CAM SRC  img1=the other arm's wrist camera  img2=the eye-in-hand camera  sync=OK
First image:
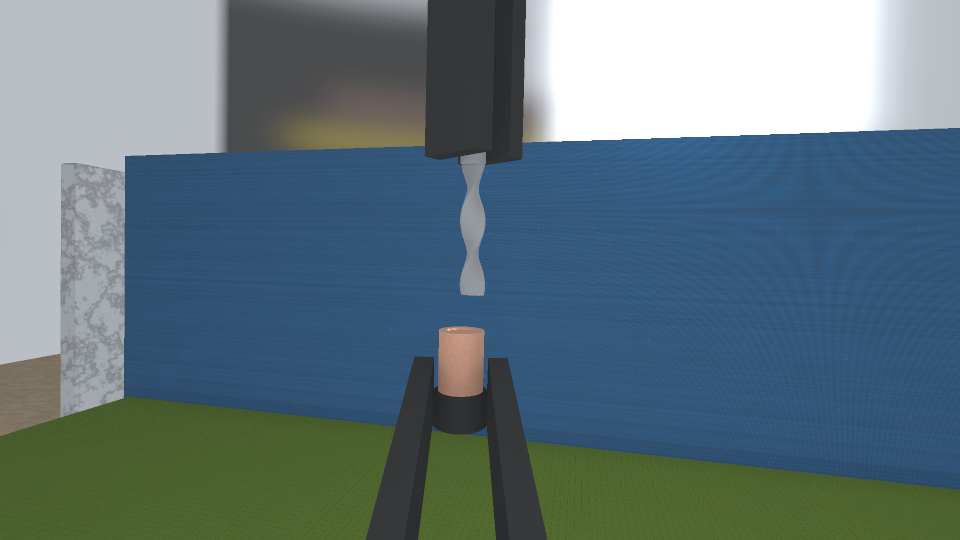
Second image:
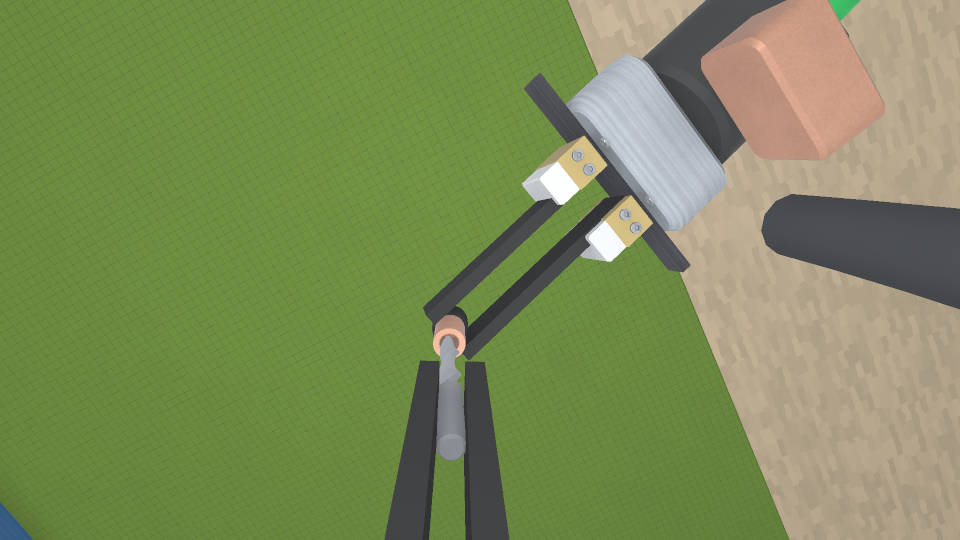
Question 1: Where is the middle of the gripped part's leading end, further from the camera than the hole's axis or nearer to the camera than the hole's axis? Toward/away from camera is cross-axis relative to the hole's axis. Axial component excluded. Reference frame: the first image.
nearer

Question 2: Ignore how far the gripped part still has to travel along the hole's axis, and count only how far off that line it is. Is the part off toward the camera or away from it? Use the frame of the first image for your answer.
toward

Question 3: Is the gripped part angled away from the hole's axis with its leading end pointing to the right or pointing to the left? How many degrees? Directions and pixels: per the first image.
right, 1°

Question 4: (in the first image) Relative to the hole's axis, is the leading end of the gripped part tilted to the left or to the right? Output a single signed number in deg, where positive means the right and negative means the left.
1

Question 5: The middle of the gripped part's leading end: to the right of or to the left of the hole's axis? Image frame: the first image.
right

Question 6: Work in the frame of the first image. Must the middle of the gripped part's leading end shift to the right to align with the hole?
no

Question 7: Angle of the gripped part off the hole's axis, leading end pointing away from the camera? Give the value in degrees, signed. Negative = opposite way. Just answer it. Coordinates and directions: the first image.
1
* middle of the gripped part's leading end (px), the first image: (472, 294)
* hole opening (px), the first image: (461, 330)
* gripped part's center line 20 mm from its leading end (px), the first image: (472, 227)
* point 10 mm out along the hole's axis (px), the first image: (462, 297)
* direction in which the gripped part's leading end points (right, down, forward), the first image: [-0.01, 1.00, 0.05]
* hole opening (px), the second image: (449, 343)
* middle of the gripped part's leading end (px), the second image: (449, 344)
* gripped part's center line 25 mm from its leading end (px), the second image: (450, 371)
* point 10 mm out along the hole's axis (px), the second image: (448, 353)
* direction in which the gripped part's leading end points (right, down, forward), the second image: [-0.07, -0.21, 0.98]
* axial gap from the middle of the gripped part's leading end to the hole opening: 11 mm
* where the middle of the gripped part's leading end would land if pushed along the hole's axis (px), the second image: (450, 334)
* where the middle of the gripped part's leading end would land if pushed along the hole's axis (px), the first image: (471, 331)

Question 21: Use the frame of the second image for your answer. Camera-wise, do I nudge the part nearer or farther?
farther

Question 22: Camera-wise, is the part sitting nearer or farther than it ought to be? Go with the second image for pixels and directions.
nearer
